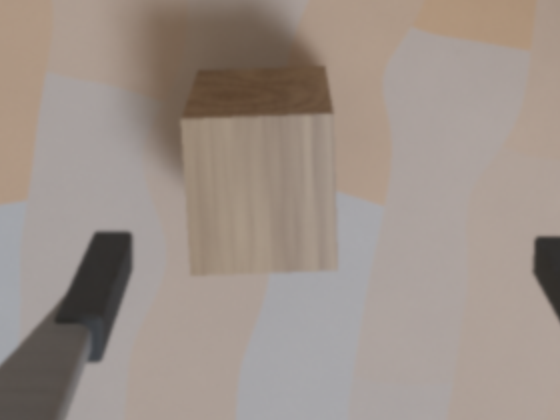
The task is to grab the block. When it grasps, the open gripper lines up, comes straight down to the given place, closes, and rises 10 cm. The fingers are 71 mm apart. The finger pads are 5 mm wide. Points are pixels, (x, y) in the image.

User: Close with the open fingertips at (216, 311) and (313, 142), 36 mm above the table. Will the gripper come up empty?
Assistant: Yes.
